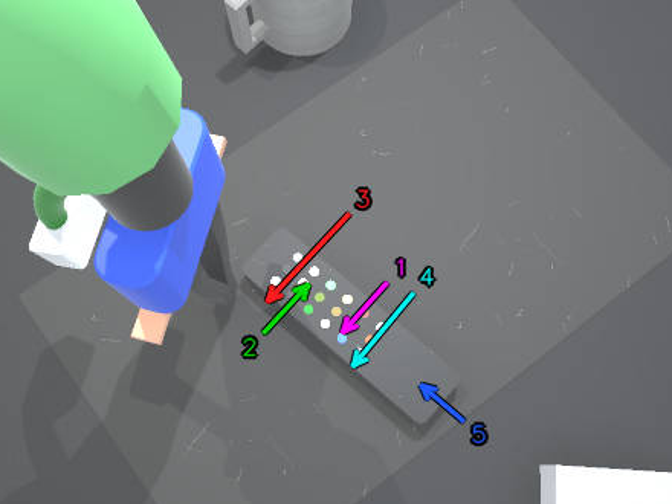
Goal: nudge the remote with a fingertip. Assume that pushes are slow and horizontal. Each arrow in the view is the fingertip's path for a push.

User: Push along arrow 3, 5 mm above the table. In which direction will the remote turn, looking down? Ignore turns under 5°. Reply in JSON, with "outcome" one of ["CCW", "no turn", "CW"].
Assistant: {"outcome": "CCW"}
